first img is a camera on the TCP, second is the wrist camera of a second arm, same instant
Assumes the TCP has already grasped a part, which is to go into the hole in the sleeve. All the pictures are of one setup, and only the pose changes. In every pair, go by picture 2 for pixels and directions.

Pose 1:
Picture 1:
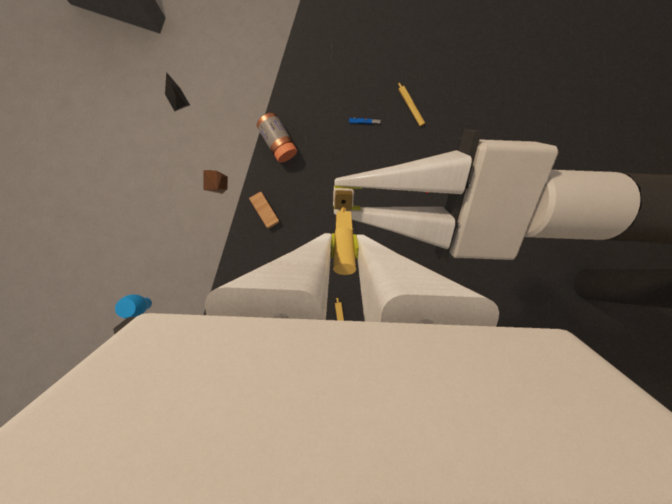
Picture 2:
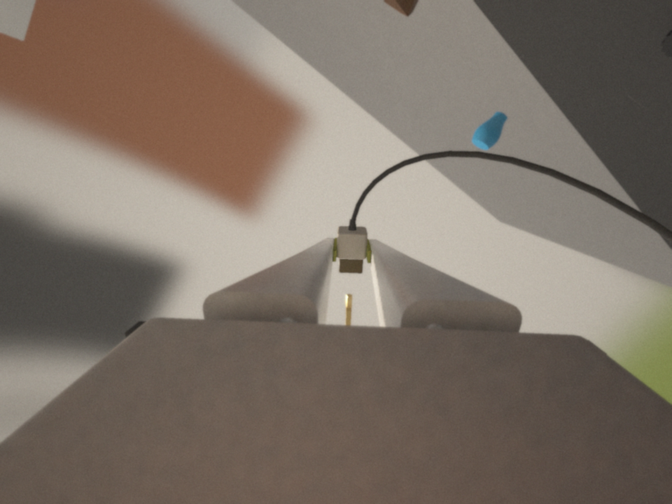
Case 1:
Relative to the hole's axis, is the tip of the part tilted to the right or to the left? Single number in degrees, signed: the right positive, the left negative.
0
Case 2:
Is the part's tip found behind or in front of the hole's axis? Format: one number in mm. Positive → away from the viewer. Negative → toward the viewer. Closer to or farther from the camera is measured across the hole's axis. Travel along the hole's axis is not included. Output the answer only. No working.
0
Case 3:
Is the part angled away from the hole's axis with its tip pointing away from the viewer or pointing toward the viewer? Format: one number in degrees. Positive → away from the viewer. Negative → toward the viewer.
0
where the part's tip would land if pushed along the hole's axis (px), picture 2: [350, 268]

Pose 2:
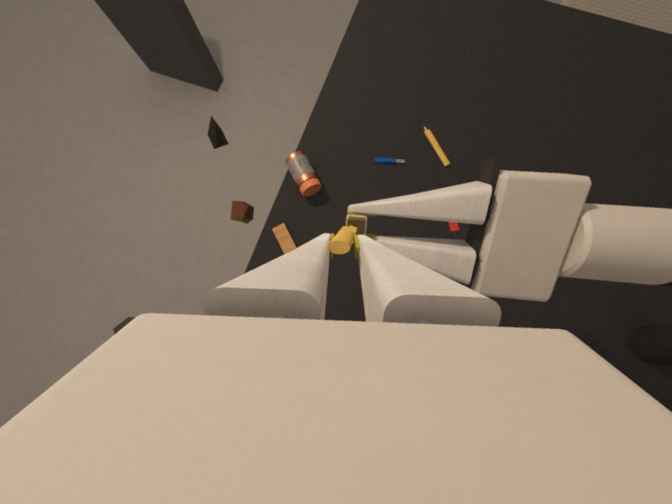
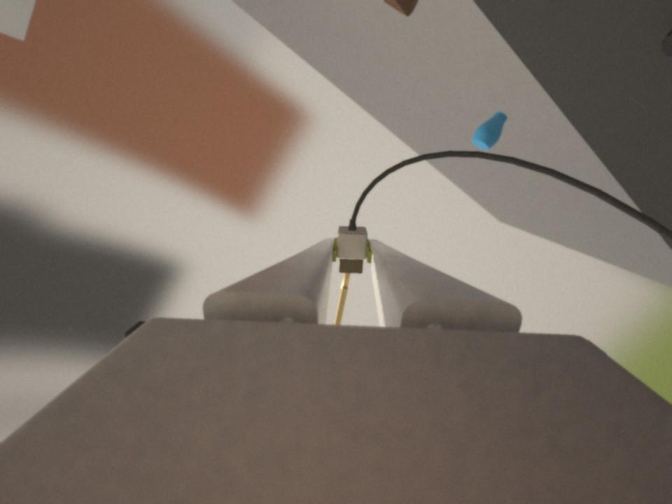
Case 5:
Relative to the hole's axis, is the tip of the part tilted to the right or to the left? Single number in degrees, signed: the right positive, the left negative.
8
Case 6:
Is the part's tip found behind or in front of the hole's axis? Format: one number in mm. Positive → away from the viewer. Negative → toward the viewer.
3
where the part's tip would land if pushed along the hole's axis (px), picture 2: [347, 266]
